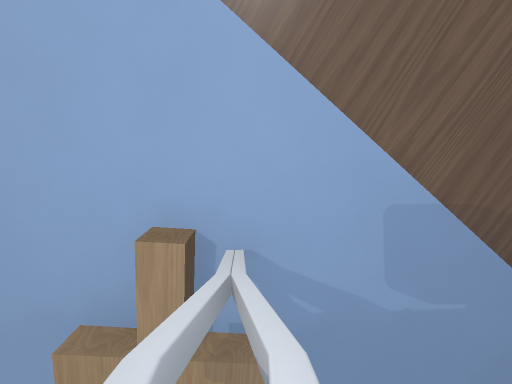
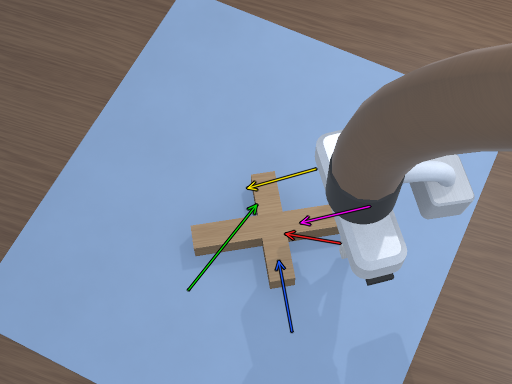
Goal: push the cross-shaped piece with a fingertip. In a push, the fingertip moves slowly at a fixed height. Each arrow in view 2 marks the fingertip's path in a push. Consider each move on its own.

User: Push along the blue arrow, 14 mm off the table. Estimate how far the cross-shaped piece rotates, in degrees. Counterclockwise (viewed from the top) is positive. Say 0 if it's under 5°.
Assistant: 0

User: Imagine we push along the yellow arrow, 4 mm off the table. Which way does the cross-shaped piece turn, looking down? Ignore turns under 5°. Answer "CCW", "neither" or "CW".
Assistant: CCW
